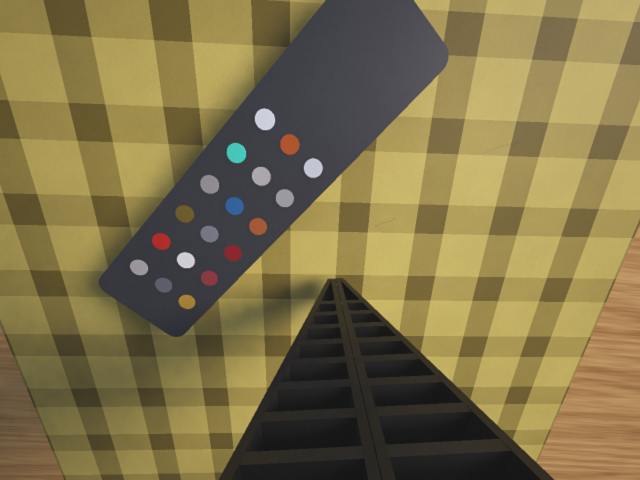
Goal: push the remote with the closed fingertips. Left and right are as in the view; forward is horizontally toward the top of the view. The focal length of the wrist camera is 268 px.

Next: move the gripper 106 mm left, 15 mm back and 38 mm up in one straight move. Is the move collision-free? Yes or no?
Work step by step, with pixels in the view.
Path of the gripper's tip: (335, 289) to (46, 386)
Height above the table: 8 mm to 46 mm
Nothing is in the way.
Answer: Yes
